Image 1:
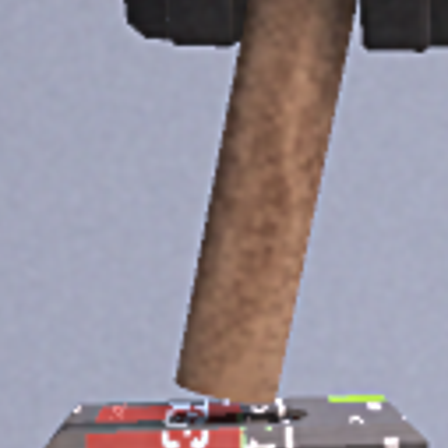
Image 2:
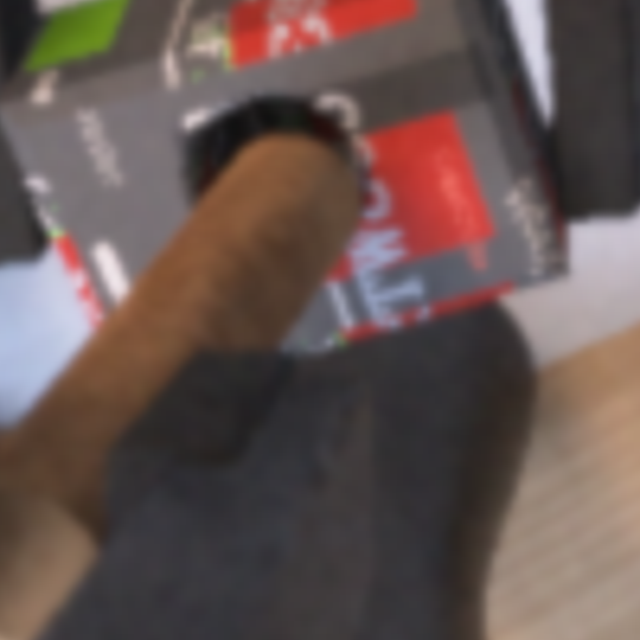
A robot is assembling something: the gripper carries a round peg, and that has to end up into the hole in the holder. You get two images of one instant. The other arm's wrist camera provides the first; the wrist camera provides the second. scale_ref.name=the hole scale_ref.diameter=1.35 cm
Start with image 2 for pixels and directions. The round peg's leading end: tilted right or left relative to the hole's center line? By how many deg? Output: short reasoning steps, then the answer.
Leading end at [295, 201]
50 mm back along its center line: [40, 536]
If it were straight, that would be at [235, 540]
The difference has a component of 193.4 px left
At about 17.19 px/mm, that's 193.4 / 17.19 = 11.3 mm
Its tail end leans asin(11.3 / 50) = 13° that way, so its leading end points right
=> Right, 13°
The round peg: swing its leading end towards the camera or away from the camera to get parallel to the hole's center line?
Away
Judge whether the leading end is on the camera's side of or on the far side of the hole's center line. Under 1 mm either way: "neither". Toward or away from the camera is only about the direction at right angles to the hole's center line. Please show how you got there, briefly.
Image 2: leading end at [295, 201], hole at [276, 178]
Image 1: leading end at [225, 391], hole at [238, 415]
Let g be the gap along the axis, d the offset away from image 2's camera, and s the offset to the right in image 2
s ≈ 1.7 mm
In image 2 it looks 1.4 mm out along the axis: 0.4 g + 0.92 d - 0.01 s = 1.4
In image 1 it looks 2.7 mm out along the axis: 0.99 g + 0.12 d + 0.07 s = 2.7
Solving: g = 2.6 mm, d = 0.4 mm
=> neither
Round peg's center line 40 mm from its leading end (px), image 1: [299, 18]
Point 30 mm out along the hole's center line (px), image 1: [227, 131]
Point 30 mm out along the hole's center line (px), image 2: [241, 354]
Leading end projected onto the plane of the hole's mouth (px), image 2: [297, 187]
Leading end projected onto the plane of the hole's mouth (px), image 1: [226, 414]
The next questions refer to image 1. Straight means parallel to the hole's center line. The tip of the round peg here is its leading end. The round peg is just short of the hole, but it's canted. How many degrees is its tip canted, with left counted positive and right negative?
+13°
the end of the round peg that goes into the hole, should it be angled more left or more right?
right
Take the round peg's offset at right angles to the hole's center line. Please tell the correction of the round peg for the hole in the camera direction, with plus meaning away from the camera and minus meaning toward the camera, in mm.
-1.2 mm
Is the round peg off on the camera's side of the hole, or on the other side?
the other side
